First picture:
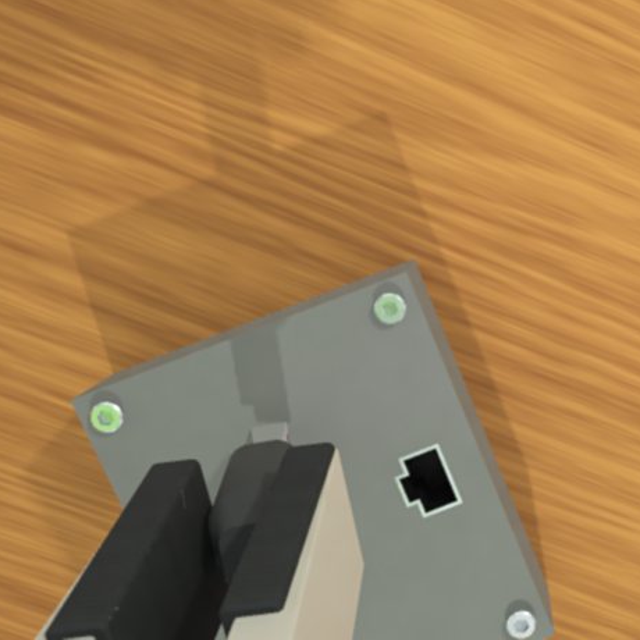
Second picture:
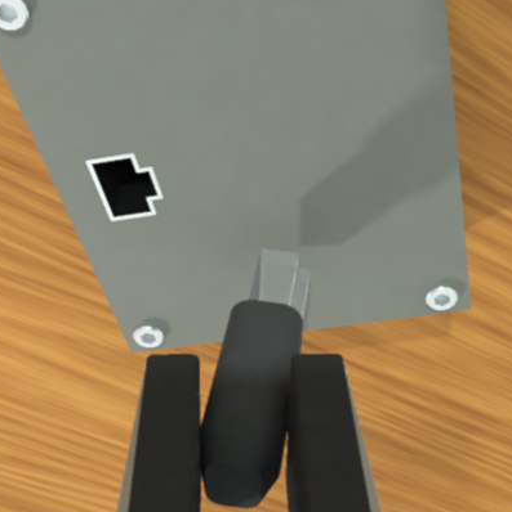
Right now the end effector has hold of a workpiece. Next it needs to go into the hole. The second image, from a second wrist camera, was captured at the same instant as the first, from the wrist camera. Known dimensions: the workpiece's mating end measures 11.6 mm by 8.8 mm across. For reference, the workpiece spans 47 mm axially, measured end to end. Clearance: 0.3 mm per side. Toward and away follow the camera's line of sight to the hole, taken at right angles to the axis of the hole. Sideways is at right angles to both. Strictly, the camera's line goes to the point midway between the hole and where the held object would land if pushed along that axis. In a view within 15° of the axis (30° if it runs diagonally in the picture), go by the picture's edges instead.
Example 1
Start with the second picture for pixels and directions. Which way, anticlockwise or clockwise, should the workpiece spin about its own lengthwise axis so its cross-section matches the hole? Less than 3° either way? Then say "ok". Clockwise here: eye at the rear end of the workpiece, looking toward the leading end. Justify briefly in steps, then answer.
Across its leading end, its midline runs from x=254, y=271 to x=302, y=277
Matched to the hole, that would run from x=255, y=276 to x=302, y=273
So it's rolled about 14° clockwise
Final answer: anticlockwise
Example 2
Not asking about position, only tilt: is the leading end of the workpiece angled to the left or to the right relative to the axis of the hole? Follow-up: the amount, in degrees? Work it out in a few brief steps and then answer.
Leading end at x=278, y=274
30 mm back along its center line: x=252, y=397
If it were straight, that would be at x=275, y=404
The difference has a component of 24.3 px to the left
At about 6.38 px/mm, that's 24.3 / 6.38 = 3.8 mm
Its rear end leans asin(3.8 / 30) = 7° that way, so its leading end points to the right
Final answer: right, 7°
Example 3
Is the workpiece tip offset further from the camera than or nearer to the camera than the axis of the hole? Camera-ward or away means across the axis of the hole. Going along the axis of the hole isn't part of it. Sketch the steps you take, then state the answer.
The second picture: leading end at x=278, y=274, hole at x=122, y=188
The first picture: leading end at x=273, y=452, hole at x=430, y=480
Let g be the gap along the axis, d the offset away from the second picture's camera, and s the offset to the right in the second picture
s ≈ 29.2 mm
In the second picture it looks 8.6 mm out along the axis: 0.63 g + 0.77 d - 0.11 s = 8.6
In the first picture it looks -1.1 mm out along the axis: 0.33 g - 0.93 d + 0.18 s = -1.1
Solving: g = 7.3 mm, d = 9.4 mm
Final answer: further
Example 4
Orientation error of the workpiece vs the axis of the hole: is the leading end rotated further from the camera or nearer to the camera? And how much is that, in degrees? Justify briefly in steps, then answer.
Leading end at x=278, y=274
30 mm back along its center line: x=252, y=397
If it were straight, that would be at x=275, y=404
The difference has a component of 3.4 px nearer to the camera
At about 4.13 px/mm, that's 3.4 / 4.13 = 0.8 mm
Its rear end leans asin(0.8 / 30) = 2° that way, so its leading end points further from the camera
Final answer: further, 2°
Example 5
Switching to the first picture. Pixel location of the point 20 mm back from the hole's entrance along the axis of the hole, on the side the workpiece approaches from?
x=424, y=516
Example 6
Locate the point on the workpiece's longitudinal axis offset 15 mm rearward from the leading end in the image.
x=267, y=479
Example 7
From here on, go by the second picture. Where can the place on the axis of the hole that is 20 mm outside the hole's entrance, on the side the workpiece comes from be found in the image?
x=105, y=264
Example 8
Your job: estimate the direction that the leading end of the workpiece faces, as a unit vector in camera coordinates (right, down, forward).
[0.13, -0.66, 0.74]
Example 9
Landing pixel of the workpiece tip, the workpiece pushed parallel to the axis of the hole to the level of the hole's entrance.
x=279, y=247
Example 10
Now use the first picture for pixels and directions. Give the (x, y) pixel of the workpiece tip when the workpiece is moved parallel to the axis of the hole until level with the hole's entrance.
x=281, y=441
